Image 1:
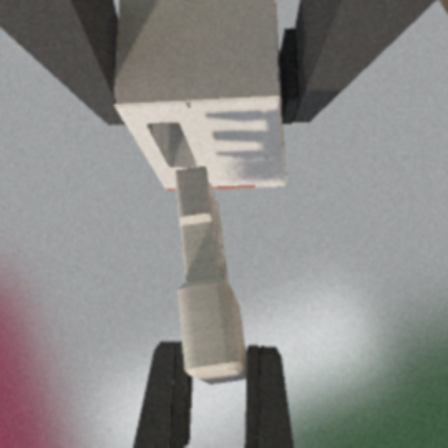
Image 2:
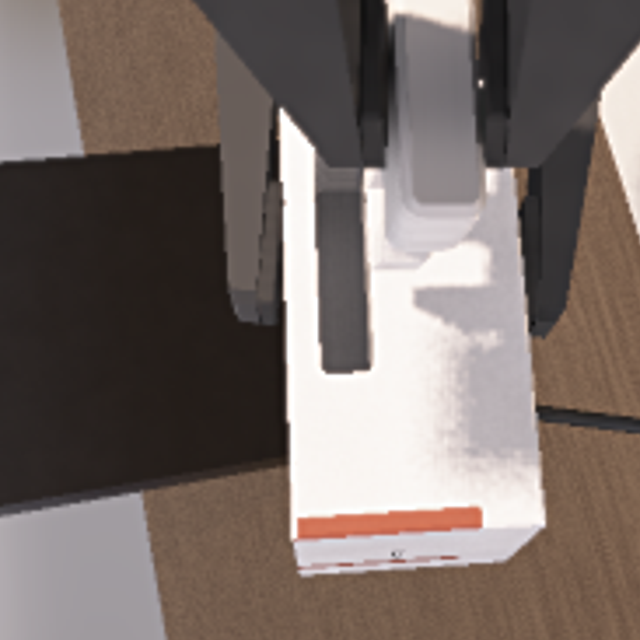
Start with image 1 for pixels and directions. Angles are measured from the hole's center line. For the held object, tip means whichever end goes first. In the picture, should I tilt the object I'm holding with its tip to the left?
No
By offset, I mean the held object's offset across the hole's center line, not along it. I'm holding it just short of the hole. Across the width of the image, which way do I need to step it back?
To the left.
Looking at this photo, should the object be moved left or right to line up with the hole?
It should be moved left.
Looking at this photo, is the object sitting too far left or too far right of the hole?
It's sitting too far right.
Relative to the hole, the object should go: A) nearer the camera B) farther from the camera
B
